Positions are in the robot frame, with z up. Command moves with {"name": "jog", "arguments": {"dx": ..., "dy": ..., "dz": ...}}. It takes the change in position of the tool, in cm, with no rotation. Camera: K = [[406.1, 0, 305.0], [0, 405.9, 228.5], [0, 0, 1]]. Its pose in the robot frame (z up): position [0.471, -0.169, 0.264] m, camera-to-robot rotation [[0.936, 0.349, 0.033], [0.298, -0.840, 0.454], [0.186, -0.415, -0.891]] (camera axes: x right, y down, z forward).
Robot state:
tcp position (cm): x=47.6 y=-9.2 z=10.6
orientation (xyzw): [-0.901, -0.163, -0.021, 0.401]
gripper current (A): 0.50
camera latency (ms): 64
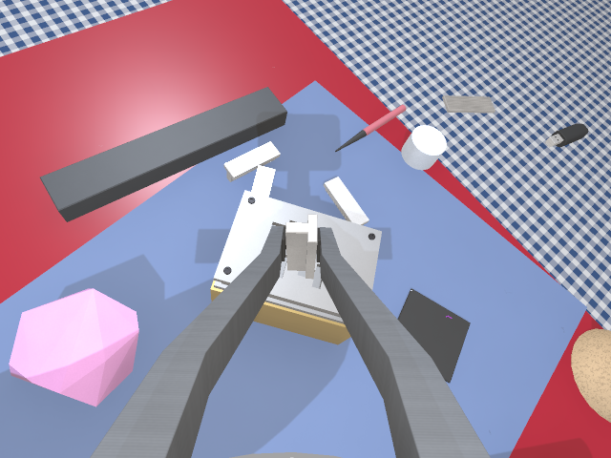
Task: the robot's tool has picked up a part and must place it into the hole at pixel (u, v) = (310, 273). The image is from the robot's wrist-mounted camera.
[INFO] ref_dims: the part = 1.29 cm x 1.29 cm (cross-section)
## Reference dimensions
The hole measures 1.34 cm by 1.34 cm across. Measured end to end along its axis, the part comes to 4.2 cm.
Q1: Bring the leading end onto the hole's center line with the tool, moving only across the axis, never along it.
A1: {"name": "jog", "arguments": {"dx": 0.7, "dy": 0.4, "dz": 0.0}}
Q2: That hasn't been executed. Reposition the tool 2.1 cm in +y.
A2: {"name": "jog", "arguments": {"dx": 0.0, "dy": 2.1, "dz": 0.0}}
